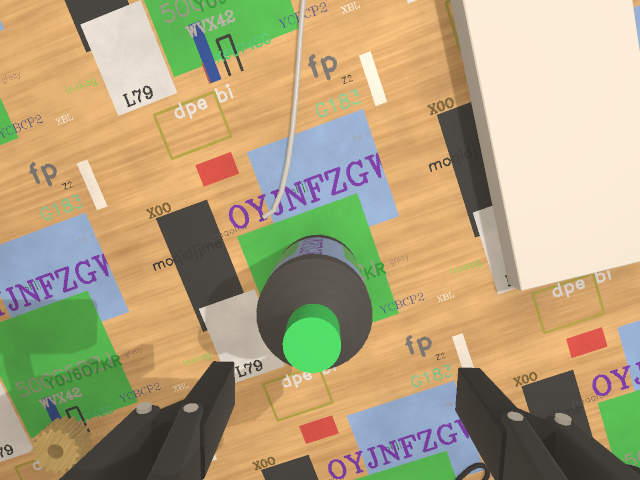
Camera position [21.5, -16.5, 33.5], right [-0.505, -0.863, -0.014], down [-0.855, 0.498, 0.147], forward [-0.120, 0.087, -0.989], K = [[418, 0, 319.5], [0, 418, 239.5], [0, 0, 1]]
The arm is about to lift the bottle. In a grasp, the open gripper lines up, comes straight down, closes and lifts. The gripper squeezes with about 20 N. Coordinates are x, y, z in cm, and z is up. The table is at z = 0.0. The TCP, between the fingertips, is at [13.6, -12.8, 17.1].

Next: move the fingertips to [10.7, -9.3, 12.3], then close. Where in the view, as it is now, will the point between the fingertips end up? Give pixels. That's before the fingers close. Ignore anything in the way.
[311, 416]

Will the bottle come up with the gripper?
No

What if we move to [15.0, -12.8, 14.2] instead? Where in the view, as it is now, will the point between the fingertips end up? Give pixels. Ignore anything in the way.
[327, 333]

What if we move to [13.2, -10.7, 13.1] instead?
[310, 374]

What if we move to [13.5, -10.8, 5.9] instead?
[313, 321]

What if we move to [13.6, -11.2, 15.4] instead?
[314, 384]
